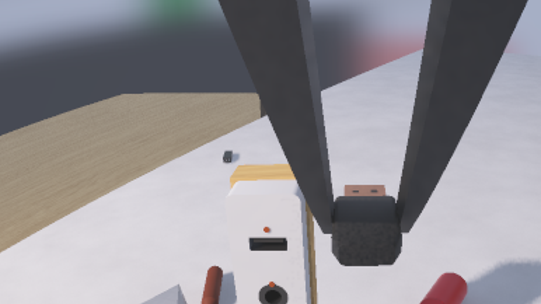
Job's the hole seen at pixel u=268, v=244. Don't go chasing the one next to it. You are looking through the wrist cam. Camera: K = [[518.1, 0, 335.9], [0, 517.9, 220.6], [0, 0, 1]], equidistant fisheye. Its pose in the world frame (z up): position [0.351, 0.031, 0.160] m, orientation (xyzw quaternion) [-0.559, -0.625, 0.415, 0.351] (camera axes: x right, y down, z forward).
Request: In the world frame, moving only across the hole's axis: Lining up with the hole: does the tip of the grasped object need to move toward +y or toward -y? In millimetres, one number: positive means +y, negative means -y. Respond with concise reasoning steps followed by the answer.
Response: Move to the right ≈ -26.2 mm, along [-0.09, 0.97, -0.22]
Move away from the viewer ≈ 24.6 mm, along [0.02, -0.21, -0.98]
y: -26.2 × 0.97 + 24.6 × -0.21 = -30.6 mm
Answer: -30.6
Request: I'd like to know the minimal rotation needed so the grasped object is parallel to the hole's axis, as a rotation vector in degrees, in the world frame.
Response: [0, 0, 0]
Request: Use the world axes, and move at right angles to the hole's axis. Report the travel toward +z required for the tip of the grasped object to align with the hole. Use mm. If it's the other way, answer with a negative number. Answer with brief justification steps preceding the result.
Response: Move to the right ≈ -26.2 mm, along [-0.09, 0.97, -0.22]
Move away from the viewer ≈ 24.6 mm, along [0.02, -0.21, -0.98]
z: -26.2 × -0.22 + 24.6 × -0.98 = -18.3 mm
Answer: -18.3
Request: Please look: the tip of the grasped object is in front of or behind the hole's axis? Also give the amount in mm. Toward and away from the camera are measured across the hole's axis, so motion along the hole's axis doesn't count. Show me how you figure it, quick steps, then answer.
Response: Tip at (364, 191), hole at (268, 244)
Gap along the axis ≈ 1.7 mm
Pushed straight in, it lands at (364, 189)
Its miss has a component of 72.2 px toward the viewer
Scale that way ≈ 2.94 px/mm
Offset = 72.2 / 2.94 = 24.6 mm
Answer: In front, 24.6 mm
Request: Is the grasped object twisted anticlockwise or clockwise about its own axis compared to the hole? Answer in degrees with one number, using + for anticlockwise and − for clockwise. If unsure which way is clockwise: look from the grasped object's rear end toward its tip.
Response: 0
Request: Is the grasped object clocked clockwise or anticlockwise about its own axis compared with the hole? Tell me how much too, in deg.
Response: 0°
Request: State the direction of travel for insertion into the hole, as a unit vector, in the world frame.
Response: [-1.00, -0.09, 0.00]
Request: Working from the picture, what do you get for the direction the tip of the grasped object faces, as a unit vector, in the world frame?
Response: [-1.00, -0.09, 0.00]
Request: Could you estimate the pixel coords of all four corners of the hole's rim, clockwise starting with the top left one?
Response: (248, 237), (286, 237), (287, 251), (249, 251)
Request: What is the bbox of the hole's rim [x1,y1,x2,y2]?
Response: [248, 237, 287, 251]
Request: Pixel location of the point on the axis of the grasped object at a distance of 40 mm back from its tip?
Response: (367, 254)
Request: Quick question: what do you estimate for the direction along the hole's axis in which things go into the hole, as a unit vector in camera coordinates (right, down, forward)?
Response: [0.04, -0.41, 0.91]
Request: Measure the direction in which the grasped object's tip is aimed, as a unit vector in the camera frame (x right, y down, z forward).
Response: [0.04, -0.41, 0.91]
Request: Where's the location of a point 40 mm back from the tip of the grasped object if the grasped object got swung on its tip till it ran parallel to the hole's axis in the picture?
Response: (366, 253)
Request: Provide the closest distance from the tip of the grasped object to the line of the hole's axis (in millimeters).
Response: 35.9 mm
